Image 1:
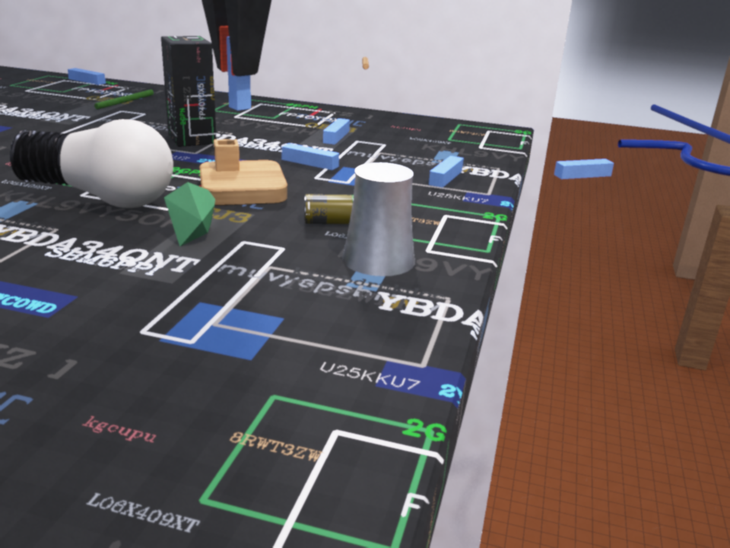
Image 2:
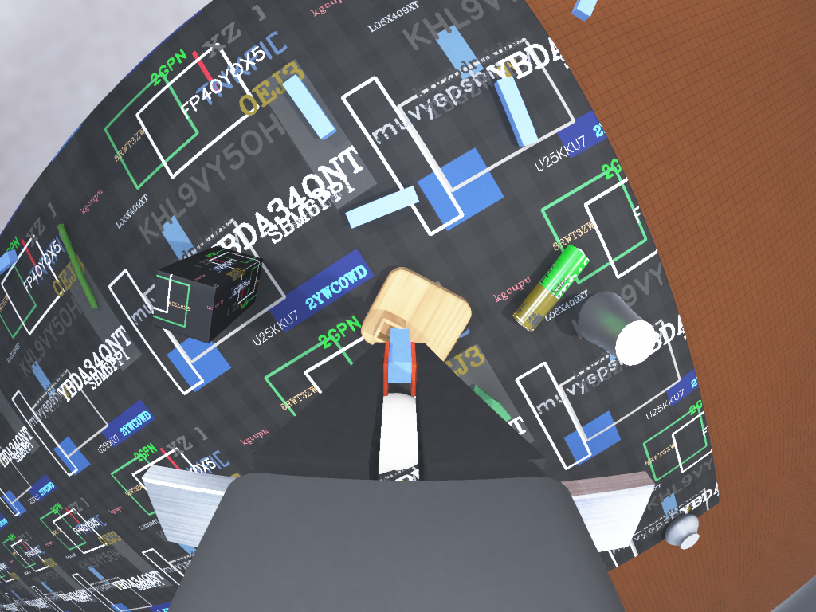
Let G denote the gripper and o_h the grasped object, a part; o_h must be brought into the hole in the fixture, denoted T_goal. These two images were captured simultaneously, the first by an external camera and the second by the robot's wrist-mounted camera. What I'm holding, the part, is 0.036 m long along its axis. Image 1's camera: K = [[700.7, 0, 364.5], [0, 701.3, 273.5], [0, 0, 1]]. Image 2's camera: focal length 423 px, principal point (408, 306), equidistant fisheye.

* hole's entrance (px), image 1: (226, 142)
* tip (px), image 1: (240, 107)
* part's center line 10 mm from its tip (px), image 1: (239, 88)
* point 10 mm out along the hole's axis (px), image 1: (225, 124)
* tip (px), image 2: (400, 337)
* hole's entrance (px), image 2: (389, 334)
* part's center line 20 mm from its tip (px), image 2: (400, 355)
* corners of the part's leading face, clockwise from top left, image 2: (390, 328), (410, 328), (409, 346), (390, 346)
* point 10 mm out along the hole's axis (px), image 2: (388, 342)
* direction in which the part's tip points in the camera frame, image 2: [-0.01, -0.29, 0.96]
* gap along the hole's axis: 19.3 mm
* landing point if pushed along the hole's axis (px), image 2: (400, 323)
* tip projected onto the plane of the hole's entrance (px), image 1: (241, 143)
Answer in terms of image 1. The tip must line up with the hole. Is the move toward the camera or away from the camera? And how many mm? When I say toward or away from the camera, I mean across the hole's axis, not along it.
1.6 mm away
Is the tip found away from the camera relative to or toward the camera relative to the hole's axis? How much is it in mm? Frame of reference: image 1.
1.6 mm toward
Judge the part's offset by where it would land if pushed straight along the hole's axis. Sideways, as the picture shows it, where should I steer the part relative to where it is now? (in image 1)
Further left
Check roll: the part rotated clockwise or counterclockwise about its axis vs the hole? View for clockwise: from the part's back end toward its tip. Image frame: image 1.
counterclockwise
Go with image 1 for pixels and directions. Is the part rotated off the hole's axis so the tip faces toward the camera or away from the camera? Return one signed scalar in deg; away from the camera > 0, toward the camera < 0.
0.0
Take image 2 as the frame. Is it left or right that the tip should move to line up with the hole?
left
